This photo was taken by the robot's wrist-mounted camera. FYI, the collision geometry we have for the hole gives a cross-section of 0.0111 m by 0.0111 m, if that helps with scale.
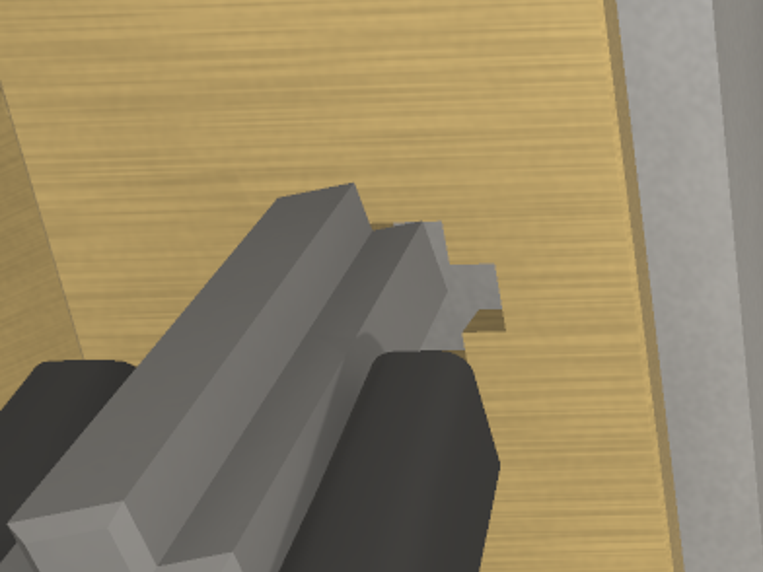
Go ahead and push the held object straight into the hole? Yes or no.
No. Swing the held object's rear end 5° to the left and 2° toward the top of the picture, pivoting on its tip. Turn it 8° clockwise, as seen from its rear end. Move the held object 5.9 mm toward the bottom of the picture. Then push it straight in.
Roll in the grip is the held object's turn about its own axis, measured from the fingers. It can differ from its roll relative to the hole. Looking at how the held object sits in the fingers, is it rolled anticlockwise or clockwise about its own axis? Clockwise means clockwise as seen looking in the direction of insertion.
Anticlockwise
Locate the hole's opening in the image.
(420, 300)
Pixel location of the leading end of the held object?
(351, 269)
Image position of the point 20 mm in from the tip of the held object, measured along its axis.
(255, 419)
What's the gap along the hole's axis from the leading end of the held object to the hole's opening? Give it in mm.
10.3 mm
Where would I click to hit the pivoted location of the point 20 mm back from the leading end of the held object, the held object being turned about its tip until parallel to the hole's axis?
(217, 406)
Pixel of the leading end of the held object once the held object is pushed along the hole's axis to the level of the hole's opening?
(402, 217)
